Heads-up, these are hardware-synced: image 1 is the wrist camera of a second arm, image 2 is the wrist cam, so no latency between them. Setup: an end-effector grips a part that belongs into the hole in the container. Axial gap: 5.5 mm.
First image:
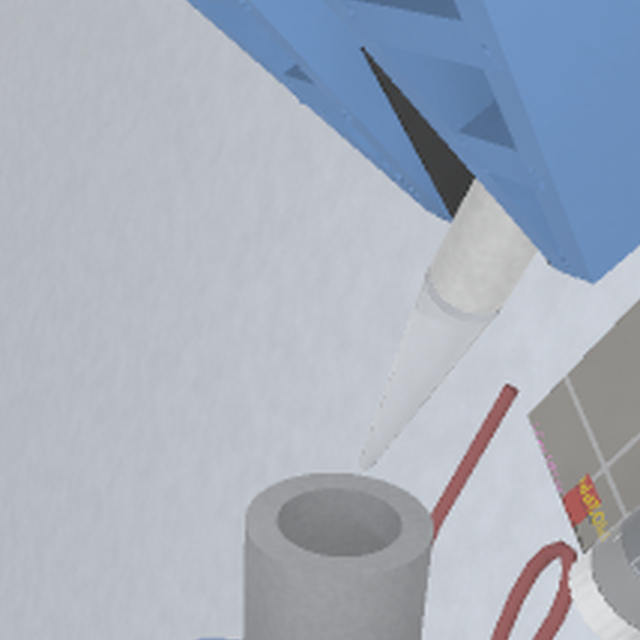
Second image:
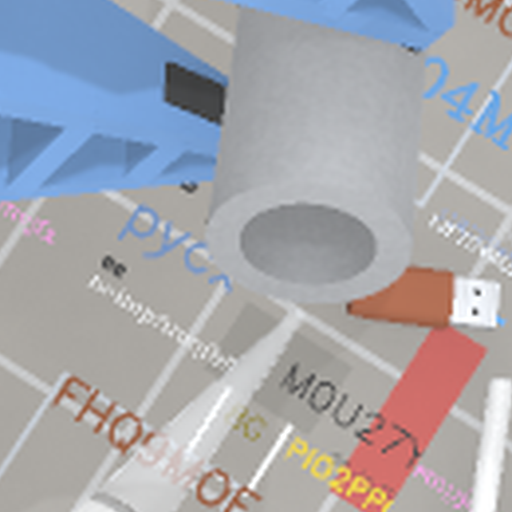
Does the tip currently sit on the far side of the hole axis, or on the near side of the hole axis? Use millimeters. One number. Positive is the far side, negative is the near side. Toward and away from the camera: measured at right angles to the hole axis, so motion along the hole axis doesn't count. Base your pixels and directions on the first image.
1
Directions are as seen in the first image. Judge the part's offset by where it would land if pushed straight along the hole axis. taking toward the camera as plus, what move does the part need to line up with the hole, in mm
+1 mm
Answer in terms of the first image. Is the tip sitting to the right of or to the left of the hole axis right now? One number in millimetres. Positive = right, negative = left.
2
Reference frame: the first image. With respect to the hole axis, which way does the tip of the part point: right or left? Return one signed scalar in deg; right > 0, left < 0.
-14
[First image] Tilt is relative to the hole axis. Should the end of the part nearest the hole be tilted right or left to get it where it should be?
right
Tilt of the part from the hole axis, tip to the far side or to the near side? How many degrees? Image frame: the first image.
far side, 25°
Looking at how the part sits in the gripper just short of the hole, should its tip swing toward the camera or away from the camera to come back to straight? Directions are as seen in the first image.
Its tip should swing 25° toward the camera.
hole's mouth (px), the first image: (339, 521)
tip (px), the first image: (365, 464)
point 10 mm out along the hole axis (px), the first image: (346, 426)
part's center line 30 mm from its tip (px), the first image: (492, 241)
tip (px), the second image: (298, 314)
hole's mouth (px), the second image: (307, 245)
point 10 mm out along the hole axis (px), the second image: (296, 344)
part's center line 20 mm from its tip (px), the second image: (157, 478)
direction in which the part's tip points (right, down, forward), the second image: [0.63, -0.68, 0.36]
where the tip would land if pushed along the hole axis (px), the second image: (304, 261)
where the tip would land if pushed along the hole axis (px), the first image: (361, 515)
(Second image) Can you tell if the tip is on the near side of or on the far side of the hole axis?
far side
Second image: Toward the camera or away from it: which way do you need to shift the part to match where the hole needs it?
Toward
